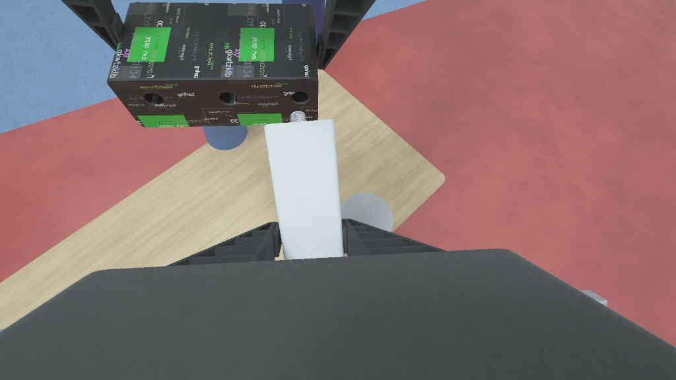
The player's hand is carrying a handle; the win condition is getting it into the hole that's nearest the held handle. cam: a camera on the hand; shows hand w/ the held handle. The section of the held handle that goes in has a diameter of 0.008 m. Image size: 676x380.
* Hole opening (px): (300, 98)
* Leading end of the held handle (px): (297, 115)
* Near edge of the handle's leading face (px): (297, 110)
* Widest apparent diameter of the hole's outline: 16 px
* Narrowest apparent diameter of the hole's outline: 11 px

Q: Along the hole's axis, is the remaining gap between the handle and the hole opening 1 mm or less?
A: No
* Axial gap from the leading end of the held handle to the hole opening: 10 mm
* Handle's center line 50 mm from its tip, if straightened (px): (299, 202)
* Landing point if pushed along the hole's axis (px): (297, 100)

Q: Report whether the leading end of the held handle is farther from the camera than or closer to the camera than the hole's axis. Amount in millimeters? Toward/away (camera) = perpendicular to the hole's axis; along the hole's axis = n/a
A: Farther, 2 mm

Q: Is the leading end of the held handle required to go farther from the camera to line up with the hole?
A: No

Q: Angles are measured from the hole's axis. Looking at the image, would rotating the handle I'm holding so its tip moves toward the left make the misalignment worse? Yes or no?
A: Yes

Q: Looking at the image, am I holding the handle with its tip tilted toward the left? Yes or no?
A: Yes
